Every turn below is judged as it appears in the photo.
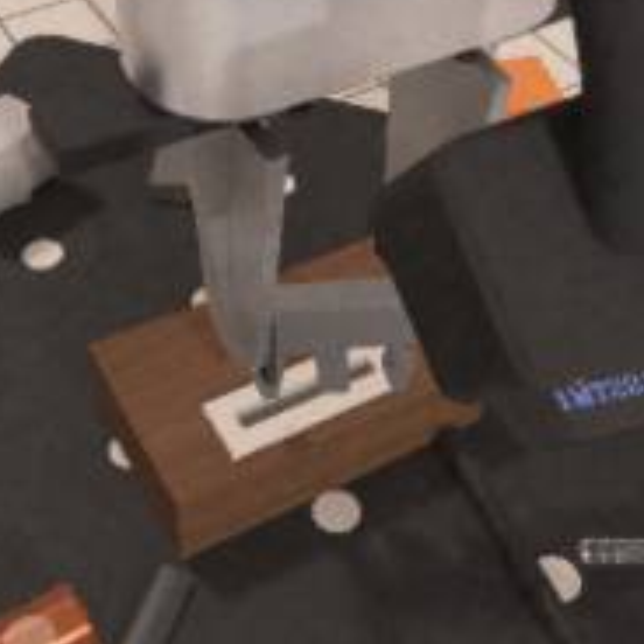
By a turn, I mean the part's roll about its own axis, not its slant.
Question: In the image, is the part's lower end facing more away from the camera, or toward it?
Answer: Away

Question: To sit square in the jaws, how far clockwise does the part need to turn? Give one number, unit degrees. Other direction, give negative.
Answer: -27.0
